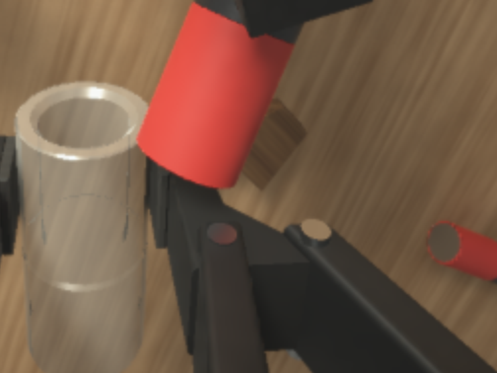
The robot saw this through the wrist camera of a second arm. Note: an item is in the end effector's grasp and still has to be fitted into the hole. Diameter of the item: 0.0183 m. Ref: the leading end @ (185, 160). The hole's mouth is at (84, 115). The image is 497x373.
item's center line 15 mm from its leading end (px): (218, 80)
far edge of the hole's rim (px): (88, 91)
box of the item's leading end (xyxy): [135, 134, 235, 190]
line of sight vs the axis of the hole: 57°
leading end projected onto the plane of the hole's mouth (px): (183, 179)
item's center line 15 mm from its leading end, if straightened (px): (190, 83)
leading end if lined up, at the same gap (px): (84, 98)

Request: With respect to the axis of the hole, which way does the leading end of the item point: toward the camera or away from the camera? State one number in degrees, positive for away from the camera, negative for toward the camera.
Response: -17

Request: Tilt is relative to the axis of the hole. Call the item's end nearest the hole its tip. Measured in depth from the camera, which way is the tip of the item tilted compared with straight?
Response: Toward the camera

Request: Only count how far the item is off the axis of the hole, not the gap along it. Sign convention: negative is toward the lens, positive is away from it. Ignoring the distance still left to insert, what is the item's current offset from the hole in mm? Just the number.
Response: -19.2

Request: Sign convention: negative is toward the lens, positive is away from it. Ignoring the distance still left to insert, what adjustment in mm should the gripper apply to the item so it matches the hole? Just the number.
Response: 19.2
